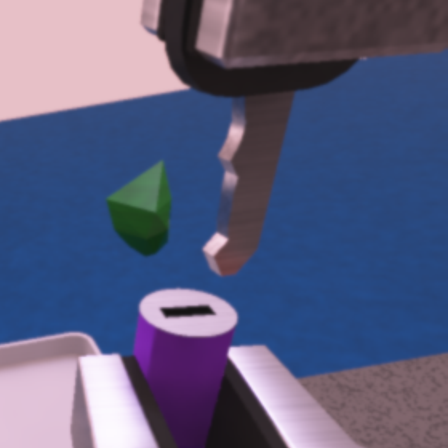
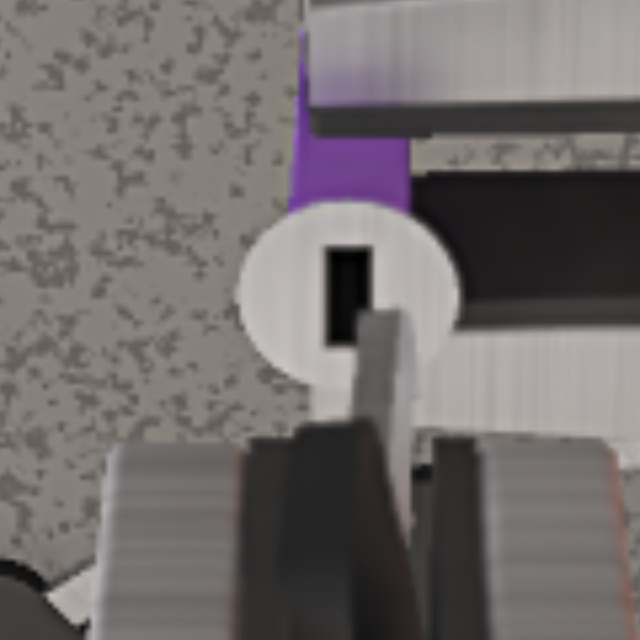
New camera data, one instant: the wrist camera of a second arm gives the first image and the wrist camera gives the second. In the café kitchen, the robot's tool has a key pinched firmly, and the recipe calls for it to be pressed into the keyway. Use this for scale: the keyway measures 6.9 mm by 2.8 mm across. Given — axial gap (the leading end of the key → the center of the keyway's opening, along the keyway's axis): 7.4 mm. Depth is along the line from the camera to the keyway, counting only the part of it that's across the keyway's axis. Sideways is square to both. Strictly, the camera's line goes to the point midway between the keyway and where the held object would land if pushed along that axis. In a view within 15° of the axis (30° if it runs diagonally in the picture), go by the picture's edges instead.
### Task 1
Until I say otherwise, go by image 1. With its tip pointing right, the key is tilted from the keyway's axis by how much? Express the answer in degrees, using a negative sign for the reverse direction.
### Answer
+1

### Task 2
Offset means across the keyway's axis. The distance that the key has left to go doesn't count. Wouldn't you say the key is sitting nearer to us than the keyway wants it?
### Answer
Yes

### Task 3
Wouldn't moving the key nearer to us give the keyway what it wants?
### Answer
No

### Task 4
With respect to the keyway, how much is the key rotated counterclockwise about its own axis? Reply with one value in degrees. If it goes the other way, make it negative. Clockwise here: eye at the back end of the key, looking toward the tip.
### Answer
+10

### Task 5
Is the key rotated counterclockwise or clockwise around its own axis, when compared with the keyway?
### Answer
counterclockwise
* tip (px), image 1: [223, 271]
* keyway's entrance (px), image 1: [187, 311]
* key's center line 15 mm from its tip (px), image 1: [248, 151]
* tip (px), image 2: [393, 331]
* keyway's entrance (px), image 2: [347, 297]
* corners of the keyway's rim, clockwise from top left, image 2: [323, 243], [372, 244], [372, 349], [323, 349]
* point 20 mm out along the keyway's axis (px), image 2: [338, 494]
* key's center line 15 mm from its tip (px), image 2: [380, 484]
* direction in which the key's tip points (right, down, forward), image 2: [0.05, -0.51, 0.86]
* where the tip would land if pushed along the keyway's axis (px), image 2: [395, 262]
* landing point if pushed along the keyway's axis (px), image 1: [211, 320]

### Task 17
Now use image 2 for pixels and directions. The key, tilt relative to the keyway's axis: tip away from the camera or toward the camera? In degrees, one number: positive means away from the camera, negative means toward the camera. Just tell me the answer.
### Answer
0
